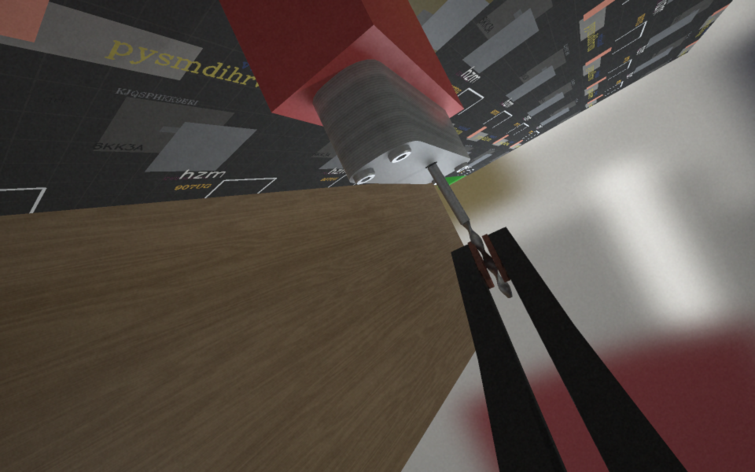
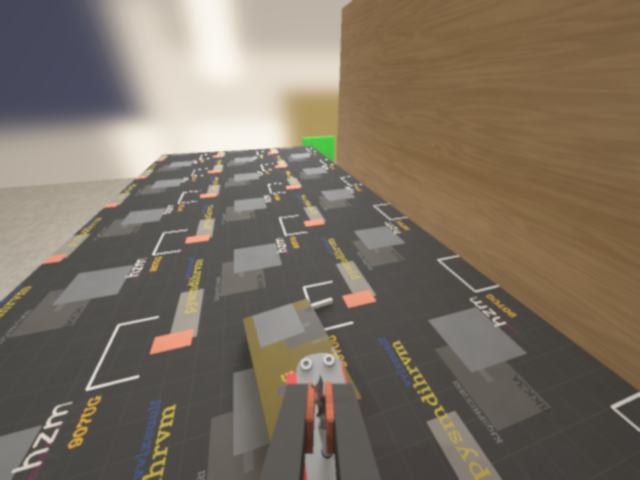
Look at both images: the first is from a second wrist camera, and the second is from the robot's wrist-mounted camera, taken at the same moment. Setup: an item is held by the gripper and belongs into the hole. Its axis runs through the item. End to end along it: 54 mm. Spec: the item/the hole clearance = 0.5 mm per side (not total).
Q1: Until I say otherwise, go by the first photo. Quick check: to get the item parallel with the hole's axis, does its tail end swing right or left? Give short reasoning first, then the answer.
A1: Leading end at (431, 165)
50 mm back along its center line: (504, 286)
If it were straight, that would be at (494, 290)
The difference has a component of 10.5 px right
At about 2.94 px/mm, that's 10.5 / 2.94 = 3.6 mm
Its tail end leans asin(3.6 / 50) = 4° that way, so its leading end points left
=> Left

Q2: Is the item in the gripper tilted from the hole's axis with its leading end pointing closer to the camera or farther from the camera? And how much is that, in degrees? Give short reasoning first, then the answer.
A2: Leading end at (431, 165)
50 mm back along its center line: (504, 286)
If it were straight, that would be at (494, 290)
The difference has a component of 0.6 px closer to the camera
At about 0.57 px/mm, that's 0.6 / 0.57 = 1.1 mm
Its tail end leans asin(1.1 / 50) = 1° that way, so its leading end points farther from the camera
=> Farther, 1°

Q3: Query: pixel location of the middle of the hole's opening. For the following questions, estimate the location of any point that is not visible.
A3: (431, 165)

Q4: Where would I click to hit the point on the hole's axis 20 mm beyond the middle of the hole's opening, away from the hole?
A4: (455, 214)

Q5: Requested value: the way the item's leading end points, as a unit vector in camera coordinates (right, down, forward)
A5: [-0.49, -0.87, 0.11]

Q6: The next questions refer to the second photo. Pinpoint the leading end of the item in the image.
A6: (327, 451)

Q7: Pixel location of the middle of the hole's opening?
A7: (327, 451)

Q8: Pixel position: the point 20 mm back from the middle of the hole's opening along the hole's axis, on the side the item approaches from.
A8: (328, 428)

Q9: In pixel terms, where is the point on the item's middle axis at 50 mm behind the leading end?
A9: (317, 386)

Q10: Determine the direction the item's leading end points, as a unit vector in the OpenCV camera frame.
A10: [0.07, 0.84, 0.54]

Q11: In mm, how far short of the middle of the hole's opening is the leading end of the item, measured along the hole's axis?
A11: 0.3 mm

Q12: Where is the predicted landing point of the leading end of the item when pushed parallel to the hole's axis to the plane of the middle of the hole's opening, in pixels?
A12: (327, 451)

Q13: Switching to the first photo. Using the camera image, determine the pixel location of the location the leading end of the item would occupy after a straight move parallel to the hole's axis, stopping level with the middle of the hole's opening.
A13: (431, 165)

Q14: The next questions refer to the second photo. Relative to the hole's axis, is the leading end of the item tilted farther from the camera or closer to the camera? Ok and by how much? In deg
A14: Farther, 1°

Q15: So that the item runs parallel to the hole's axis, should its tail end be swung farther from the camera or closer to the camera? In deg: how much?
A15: Farther, 1°
